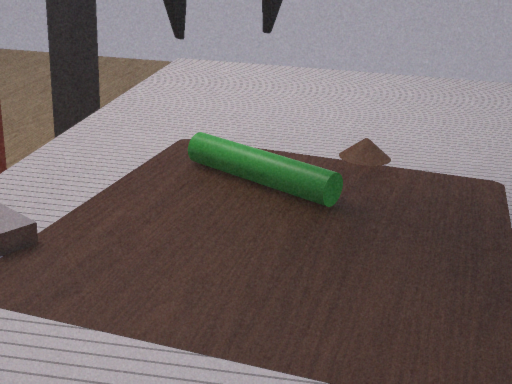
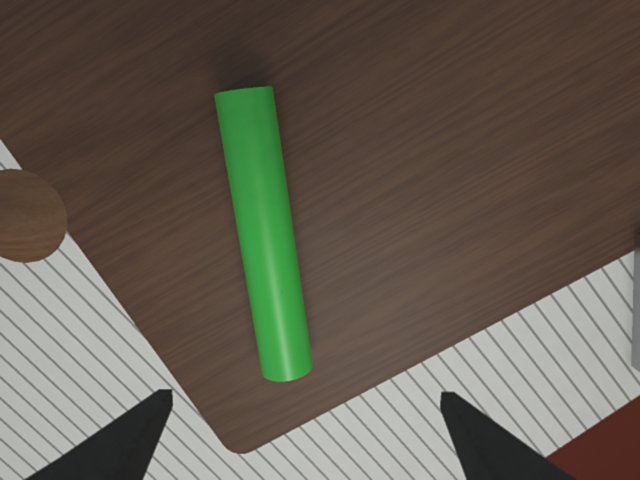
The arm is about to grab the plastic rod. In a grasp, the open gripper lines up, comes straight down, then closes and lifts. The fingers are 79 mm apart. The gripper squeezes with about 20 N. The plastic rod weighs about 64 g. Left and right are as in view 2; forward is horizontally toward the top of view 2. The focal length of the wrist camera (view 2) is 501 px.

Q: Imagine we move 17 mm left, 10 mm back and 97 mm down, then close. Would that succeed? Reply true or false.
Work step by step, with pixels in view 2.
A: Open fingertips: [192, 307] and [354, 309]
Their height above the table: 15 mm
Way in: clear.
The fingers overlap it by 11 mm from their tips.
Width at the pads: 25 mm
Once gripped, the pads press on it about 10° from head-on.
Weight: about 64 g
Center of mass: [267, 238], 35 mm horizontally from the middle of where it's gripped
The pads can hold that.
Answer: true
